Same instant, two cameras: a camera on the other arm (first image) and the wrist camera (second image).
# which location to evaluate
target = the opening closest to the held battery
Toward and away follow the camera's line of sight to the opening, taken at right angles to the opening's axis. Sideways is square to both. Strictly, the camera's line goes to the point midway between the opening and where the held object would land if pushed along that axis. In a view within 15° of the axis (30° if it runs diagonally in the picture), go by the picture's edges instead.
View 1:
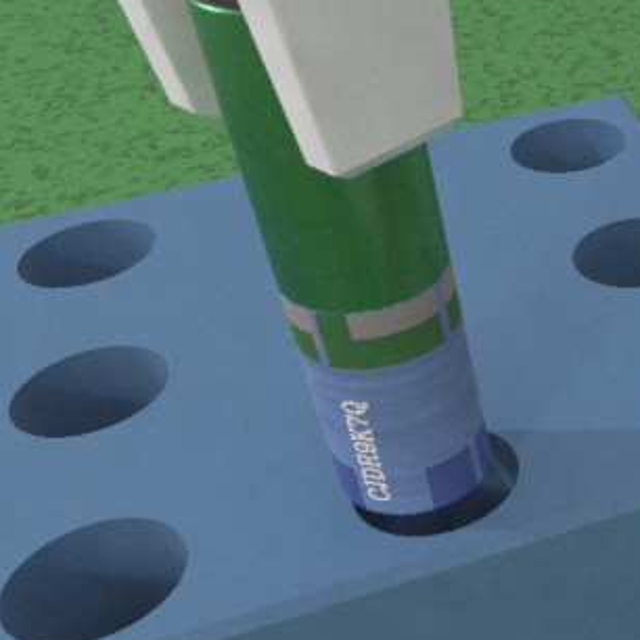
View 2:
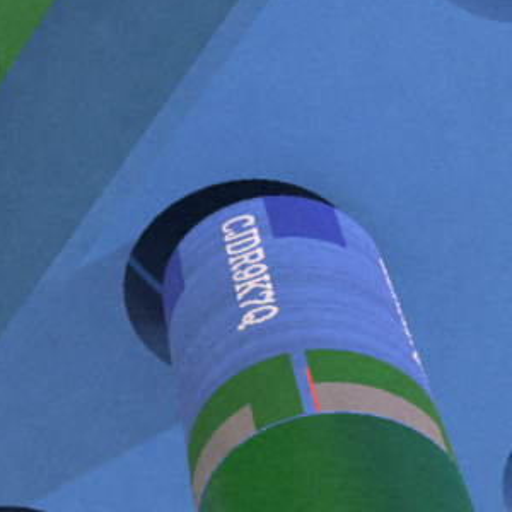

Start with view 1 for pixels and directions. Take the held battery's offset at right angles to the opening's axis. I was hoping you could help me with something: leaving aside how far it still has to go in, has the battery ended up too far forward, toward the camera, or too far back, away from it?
back

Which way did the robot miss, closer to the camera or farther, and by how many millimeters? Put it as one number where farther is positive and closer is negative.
+1.3 mm

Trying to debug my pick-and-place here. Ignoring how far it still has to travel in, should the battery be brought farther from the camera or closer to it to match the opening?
Closer

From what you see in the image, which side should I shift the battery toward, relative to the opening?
The right

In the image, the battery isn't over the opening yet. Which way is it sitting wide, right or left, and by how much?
Left, 2.0 mm

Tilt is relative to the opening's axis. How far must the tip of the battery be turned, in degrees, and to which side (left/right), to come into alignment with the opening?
2 degrees, right

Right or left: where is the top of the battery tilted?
right
